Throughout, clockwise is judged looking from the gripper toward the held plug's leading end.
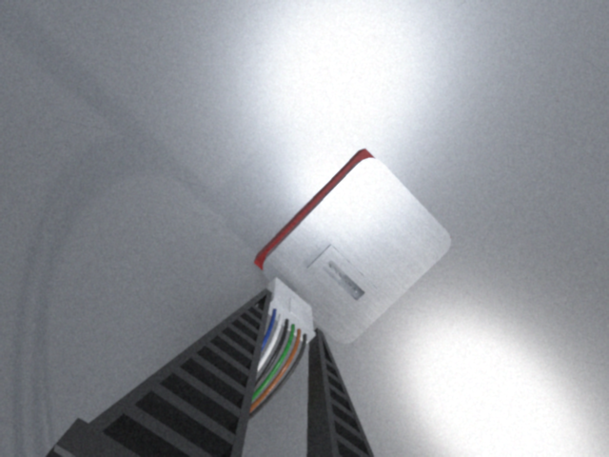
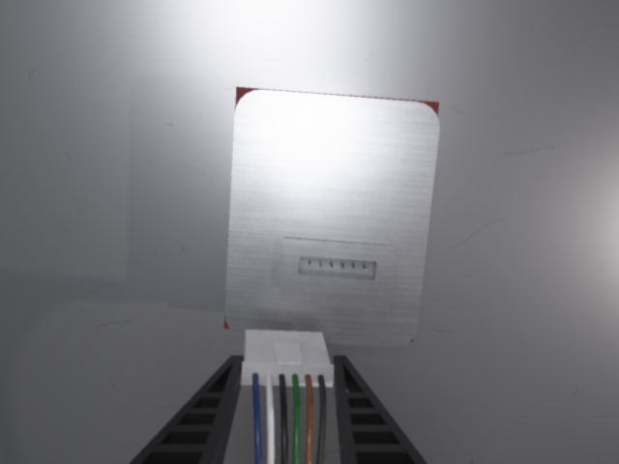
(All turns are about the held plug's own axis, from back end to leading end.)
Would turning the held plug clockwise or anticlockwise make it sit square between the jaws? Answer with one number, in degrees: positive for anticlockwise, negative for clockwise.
5.9
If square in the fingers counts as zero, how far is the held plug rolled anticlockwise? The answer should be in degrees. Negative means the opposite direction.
-5.9
